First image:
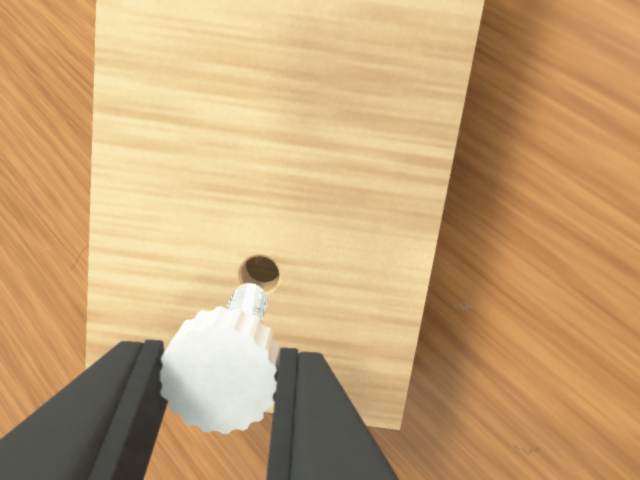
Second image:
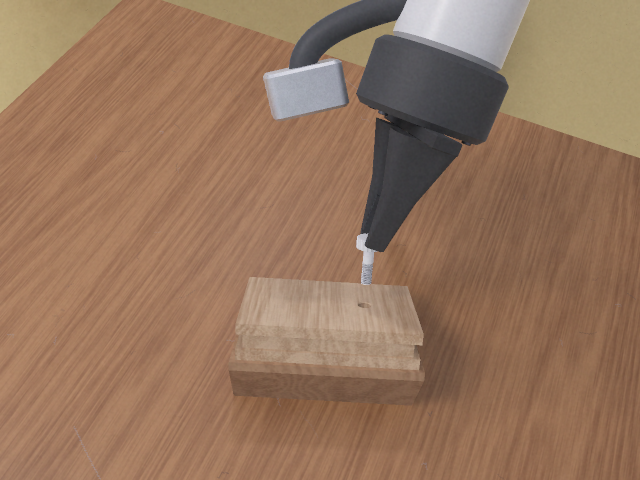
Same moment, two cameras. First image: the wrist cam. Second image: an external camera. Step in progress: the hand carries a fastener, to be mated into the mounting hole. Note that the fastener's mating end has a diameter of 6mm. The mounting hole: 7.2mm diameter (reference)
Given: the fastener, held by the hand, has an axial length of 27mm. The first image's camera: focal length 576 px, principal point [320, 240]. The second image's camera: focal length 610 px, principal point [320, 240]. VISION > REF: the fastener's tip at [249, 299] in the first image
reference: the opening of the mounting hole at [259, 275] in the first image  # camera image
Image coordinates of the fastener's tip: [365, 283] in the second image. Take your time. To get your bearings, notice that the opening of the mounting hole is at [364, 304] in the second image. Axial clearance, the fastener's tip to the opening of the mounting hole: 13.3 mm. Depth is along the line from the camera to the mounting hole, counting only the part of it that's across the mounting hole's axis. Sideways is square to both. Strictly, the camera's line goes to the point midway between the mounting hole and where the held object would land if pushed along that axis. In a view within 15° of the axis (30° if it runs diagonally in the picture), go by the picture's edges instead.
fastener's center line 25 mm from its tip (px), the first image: [220, 374]
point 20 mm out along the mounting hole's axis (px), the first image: [243, 317]
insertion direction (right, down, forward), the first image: [0.02, -0.26, 0.96]
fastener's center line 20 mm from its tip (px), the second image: [369, 249]
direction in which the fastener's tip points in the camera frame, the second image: [-0.06, 0.95, 0.32]
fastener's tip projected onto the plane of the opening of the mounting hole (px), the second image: [363, 304]
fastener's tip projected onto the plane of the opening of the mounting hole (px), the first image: [260, 273]
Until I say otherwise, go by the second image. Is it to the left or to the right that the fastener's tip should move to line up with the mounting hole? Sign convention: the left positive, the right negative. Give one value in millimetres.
-0.3
